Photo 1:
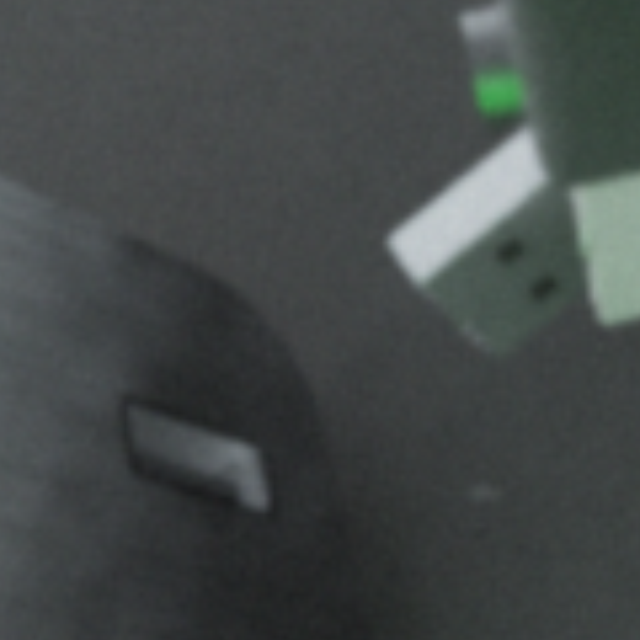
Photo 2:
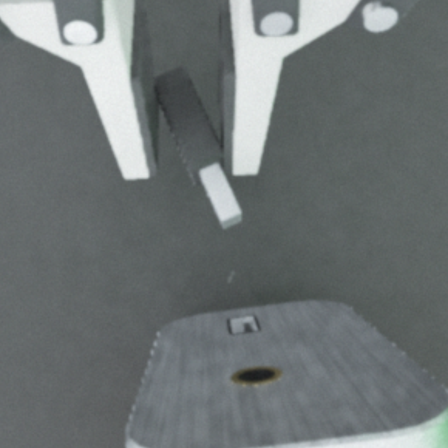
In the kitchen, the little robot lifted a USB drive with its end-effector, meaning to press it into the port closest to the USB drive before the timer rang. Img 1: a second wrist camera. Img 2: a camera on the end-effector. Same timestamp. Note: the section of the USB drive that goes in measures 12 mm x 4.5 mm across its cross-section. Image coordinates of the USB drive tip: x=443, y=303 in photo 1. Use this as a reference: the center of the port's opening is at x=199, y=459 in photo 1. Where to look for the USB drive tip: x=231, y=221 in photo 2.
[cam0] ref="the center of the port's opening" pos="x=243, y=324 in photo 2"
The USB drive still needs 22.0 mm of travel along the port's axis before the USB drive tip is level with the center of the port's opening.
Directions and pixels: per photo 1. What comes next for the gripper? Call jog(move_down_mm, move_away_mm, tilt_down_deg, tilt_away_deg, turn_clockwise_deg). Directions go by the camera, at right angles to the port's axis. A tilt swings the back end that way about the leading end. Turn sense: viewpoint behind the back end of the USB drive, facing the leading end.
jog(-0.6, 0.5, 5, -19, 0)
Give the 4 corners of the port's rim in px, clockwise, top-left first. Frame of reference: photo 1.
x=126, y=403, x=256, y=450, x=269, y=511, x=136, y=468
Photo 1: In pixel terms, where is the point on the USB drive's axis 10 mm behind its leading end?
x=562, y=206
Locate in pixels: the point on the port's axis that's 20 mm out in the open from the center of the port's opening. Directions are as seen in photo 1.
x=418, y=309
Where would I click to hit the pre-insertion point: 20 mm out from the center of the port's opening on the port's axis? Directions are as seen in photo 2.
x=229, y=230
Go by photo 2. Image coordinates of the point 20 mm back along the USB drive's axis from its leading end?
x=195, y=141
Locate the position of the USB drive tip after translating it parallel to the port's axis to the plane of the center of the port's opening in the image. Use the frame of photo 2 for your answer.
x=246, y=324
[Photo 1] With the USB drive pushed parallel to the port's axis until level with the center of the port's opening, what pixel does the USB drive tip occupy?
x=200, y=468
